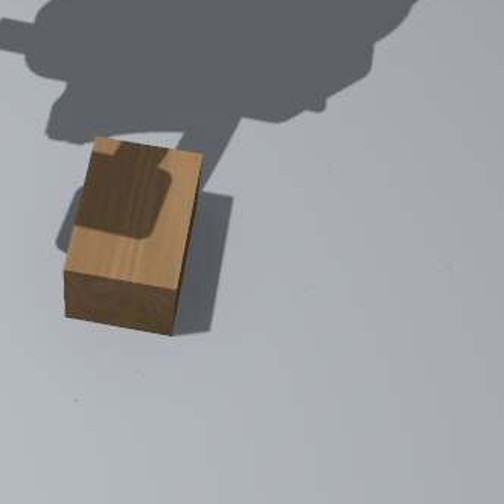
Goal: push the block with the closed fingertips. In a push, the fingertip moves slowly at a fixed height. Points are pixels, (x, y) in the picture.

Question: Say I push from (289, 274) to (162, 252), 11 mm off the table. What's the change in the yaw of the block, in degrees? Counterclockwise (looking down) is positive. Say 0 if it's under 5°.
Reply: 0
